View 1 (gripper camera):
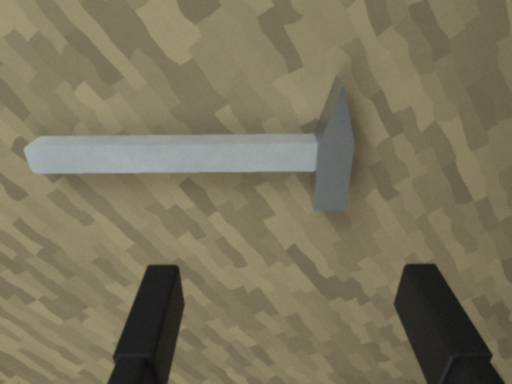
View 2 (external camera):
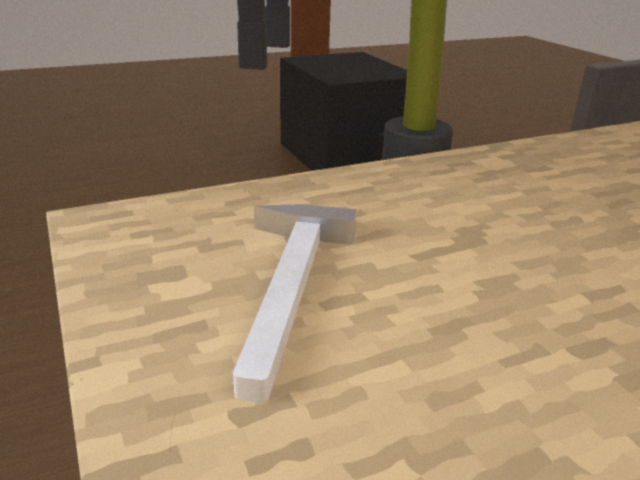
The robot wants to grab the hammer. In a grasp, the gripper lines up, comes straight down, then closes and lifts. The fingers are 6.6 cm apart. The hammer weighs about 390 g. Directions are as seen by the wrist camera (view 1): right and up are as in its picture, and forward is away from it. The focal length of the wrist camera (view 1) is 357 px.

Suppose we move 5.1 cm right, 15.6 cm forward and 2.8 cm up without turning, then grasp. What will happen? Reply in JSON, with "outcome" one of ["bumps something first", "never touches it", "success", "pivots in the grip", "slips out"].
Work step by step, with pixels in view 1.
Open fingertips: (293, 192) and (382, 192)
Their height above the table: 2.1 cm
Way in: clear.
The fingers overlap it by 0.3 cm from their tips.
Width at the pads: 2.4 cm
Once gripped, the pads press on it head-on.
Weight: about 390 g
Center of mass: (311, 157), 2.8 cm horizontally from the middle of where it's gripped
The pads can hold that.
Answer: {"outcome": "success"}

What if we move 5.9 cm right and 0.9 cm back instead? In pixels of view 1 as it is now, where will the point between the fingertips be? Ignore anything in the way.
(502, 293)

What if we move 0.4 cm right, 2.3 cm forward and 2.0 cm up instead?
(295, 214)

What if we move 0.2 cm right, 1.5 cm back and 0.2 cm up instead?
(305, 291)

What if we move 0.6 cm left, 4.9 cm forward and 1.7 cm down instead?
(264, 295)

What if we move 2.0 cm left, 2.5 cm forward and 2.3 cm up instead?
(231, 206)

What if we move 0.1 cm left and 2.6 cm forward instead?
(279, 267)

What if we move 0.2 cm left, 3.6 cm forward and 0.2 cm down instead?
(277, 267)

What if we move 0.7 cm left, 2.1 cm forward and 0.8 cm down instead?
(266, 291)
